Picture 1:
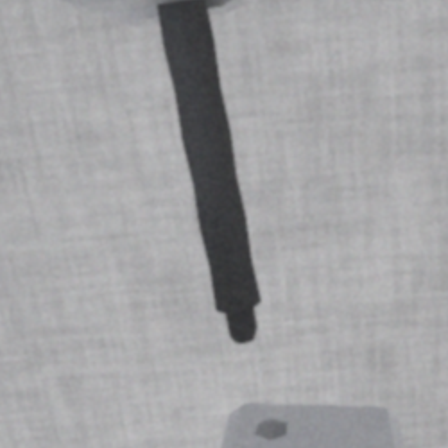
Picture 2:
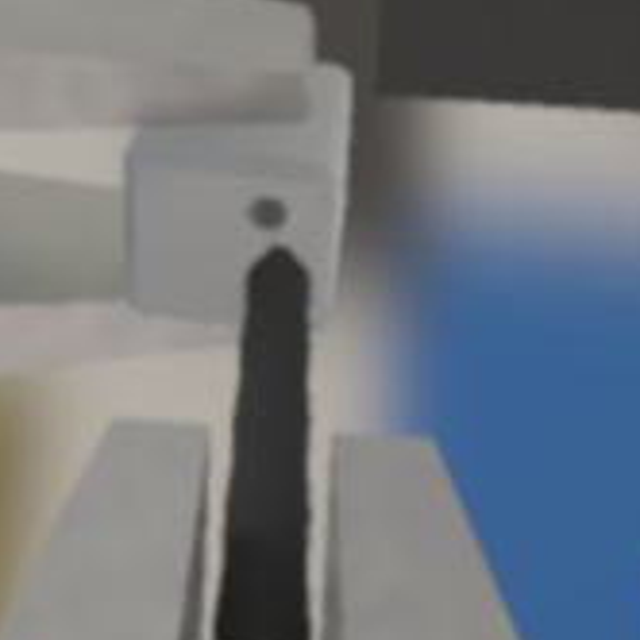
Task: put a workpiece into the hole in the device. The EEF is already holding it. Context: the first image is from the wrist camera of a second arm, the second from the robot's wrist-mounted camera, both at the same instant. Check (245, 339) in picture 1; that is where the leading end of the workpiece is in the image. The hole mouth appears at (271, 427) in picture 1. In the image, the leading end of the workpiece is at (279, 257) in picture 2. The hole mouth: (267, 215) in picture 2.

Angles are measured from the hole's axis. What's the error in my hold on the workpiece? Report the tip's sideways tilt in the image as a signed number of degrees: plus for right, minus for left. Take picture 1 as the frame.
9°
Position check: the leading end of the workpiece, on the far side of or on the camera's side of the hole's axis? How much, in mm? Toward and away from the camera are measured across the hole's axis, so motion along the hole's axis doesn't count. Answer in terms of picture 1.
Far side, 3 mm
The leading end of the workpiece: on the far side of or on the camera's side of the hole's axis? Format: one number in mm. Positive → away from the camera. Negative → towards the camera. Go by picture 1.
3
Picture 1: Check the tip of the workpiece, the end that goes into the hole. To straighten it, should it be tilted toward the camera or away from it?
Away from it
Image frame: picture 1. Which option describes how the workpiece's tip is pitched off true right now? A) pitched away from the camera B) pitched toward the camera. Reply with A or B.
B
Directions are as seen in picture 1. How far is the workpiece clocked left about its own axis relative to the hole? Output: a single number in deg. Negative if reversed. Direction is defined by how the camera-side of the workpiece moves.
0
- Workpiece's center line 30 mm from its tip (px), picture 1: (197, 87)
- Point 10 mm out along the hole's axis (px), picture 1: (271, 356)
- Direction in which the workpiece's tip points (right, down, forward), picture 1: [0.15, 0.96, 0.22]
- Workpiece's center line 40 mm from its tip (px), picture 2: (264, 571)
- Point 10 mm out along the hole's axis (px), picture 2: (253, 278)
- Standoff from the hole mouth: 11 mm
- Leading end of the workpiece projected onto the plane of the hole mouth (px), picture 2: (293, 189)
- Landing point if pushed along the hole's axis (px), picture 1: (246, 415)
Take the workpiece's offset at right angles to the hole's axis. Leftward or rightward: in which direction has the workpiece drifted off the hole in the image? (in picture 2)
Rightward
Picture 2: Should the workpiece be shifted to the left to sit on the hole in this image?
Yes
